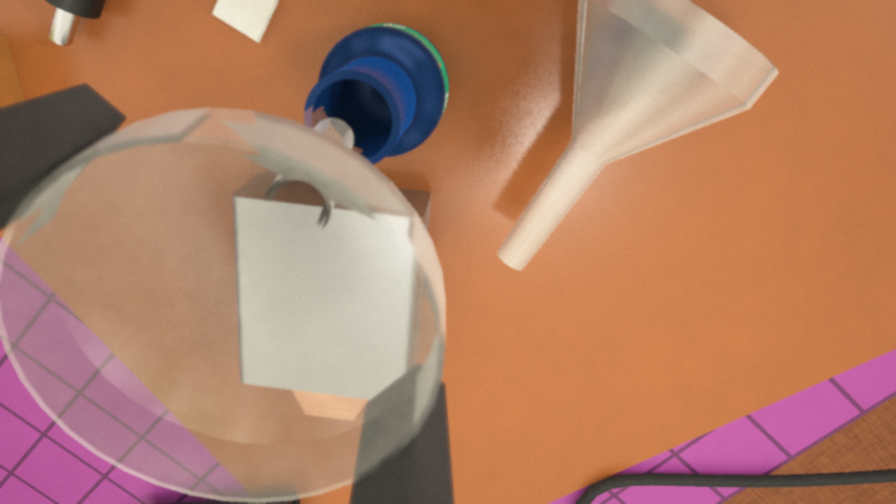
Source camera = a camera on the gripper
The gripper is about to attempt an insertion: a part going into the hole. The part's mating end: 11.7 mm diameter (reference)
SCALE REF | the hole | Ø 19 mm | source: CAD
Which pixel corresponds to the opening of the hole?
(351,120)

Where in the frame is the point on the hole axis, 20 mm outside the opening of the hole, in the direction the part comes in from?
(330,140)

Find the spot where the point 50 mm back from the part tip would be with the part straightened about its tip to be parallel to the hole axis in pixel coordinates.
(255,209)

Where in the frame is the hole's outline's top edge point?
(349,78)

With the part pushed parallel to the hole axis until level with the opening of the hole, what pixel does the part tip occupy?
(337,134)

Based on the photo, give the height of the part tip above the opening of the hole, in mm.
3.5 mm

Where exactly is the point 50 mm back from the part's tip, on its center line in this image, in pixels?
(283,234)

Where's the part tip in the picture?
(333,137)

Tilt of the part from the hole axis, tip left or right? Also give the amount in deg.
left, 4.5 degrees

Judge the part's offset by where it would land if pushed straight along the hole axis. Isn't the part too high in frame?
No

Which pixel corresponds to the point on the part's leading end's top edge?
(331,118)

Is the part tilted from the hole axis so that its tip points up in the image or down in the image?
up

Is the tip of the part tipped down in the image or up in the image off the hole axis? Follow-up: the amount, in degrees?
up, 4.9 degrees
